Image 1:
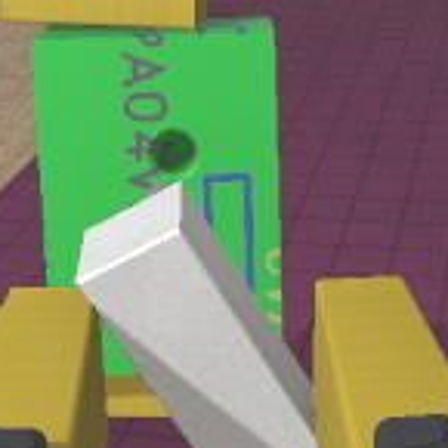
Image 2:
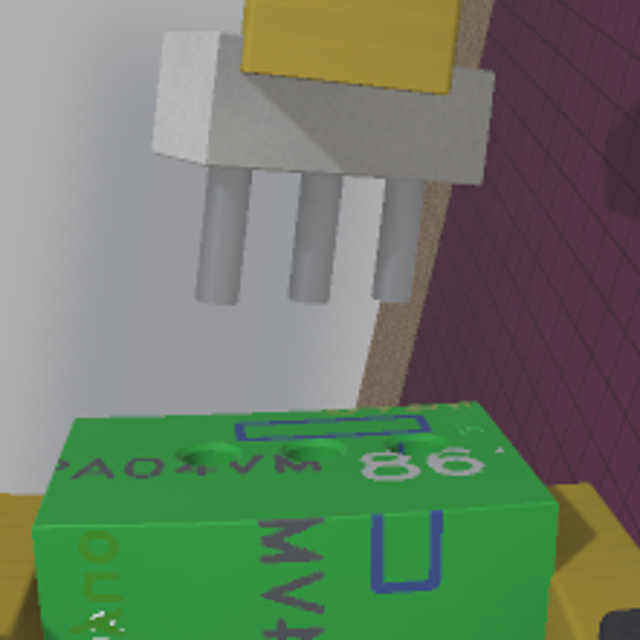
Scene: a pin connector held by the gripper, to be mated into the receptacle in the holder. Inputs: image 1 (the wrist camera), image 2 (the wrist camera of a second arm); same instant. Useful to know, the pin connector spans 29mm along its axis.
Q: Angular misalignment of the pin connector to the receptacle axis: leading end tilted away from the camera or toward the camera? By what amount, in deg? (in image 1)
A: 8 degrees toward
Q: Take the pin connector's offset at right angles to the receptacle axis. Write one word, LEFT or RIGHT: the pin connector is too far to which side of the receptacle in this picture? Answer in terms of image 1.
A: RIGHT
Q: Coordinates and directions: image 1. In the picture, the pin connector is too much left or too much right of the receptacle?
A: Too much right
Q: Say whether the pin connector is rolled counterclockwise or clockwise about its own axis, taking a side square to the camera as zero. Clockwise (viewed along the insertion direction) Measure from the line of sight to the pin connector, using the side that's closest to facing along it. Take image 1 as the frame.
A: counterclockwise
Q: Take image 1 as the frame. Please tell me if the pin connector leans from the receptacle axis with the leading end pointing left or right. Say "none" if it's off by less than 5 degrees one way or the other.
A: none
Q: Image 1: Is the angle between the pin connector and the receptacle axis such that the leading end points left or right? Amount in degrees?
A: 1 degree left
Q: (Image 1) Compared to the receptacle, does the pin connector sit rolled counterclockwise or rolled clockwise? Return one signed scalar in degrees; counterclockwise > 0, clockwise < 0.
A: +28
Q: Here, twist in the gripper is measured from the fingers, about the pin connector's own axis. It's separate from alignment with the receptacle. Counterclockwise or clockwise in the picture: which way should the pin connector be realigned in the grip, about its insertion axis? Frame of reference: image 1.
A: clockwise
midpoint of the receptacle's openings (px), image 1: (178, 233)
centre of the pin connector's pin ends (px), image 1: (209, 269)
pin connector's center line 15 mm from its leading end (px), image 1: (211, 323)
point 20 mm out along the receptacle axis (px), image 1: (174, 277)
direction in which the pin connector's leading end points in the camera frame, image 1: [0.01, -0.22, 0.98]
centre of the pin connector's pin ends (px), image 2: (308, 300)
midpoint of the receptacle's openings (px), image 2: (313, 449)
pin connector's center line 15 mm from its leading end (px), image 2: (323, 171)
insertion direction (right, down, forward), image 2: [0.03, 0.99, 0.14]
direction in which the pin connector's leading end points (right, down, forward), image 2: [-0.11, 0.99, 0.12]
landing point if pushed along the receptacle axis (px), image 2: (310, 436)
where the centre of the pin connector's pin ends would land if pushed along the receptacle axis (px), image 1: (209, 232)
